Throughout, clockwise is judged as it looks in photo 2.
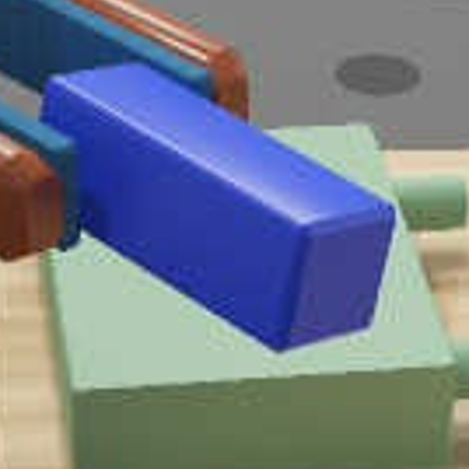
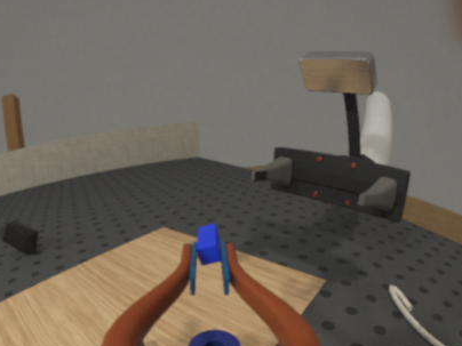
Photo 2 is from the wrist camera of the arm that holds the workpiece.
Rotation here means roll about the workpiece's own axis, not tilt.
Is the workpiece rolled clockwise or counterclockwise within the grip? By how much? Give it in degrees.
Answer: Counterclockwise, 15°
